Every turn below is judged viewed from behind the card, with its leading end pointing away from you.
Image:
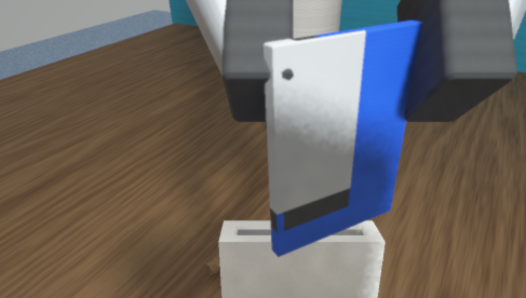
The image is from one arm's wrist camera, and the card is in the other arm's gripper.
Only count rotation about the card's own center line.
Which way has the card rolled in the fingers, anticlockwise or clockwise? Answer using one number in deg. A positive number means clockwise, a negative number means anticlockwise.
-29
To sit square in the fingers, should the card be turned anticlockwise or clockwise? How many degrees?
29° clockwise
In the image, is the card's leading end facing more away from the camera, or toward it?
Away
